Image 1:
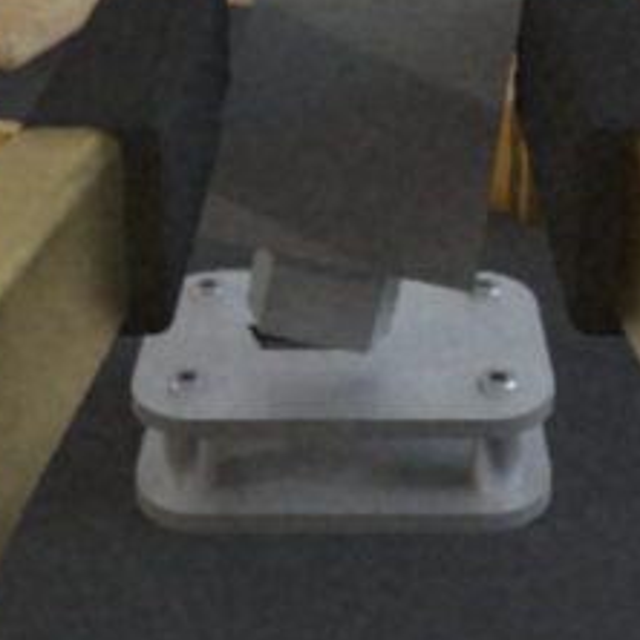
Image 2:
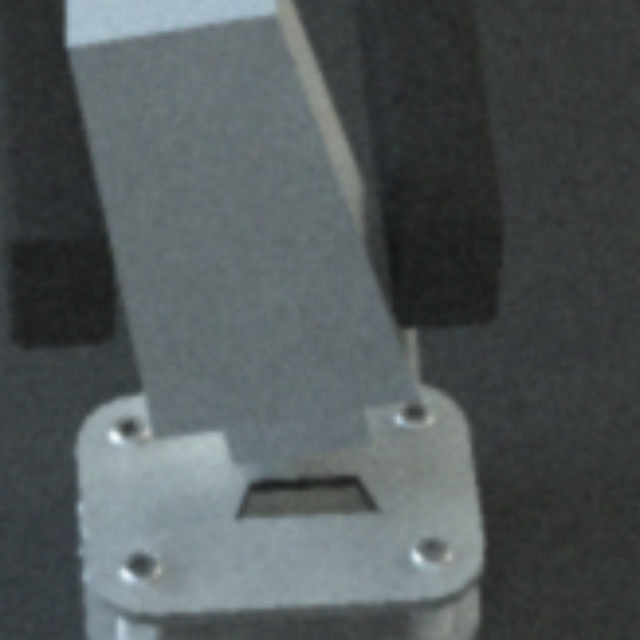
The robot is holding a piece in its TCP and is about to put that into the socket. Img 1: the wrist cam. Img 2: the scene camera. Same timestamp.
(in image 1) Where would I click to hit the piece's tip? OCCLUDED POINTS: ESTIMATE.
[314, 332]
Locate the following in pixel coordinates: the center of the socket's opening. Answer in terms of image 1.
[317, 337]
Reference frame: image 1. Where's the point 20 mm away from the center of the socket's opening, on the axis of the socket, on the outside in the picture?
[315, 154]
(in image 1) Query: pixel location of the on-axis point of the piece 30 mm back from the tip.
[377, 47]
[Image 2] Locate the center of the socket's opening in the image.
[305, 496]
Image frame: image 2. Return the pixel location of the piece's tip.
[303, 438]
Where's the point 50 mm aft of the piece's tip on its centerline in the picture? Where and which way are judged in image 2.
[206, 119]
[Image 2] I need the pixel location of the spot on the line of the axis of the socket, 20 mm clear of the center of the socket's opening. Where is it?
[309, 366]
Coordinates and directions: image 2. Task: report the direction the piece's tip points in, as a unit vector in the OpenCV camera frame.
[0.19, 0.56, 0.81]
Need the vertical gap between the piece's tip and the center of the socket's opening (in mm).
3 mm
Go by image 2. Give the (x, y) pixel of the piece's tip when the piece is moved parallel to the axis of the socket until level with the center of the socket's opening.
[302, 459]
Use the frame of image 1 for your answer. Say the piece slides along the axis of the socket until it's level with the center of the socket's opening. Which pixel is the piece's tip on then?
[315, 362]
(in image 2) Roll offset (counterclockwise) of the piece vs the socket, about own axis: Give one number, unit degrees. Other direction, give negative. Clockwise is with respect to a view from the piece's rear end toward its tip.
-3
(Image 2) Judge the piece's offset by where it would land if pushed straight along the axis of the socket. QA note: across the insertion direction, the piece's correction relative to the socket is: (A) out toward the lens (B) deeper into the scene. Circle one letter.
A
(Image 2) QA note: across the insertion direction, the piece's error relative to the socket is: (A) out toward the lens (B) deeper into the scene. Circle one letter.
B
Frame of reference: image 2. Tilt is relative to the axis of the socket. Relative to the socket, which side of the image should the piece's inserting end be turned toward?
Left
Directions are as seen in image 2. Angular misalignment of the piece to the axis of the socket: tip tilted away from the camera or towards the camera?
away
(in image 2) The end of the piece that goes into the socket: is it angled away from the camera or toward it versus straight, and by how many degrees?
Away from the camera, 3°
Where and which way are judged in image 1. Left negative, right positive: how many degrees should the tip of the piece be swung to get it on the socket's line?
12°
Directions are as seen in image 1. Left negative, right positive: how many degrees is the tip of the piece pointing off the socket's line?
-12°
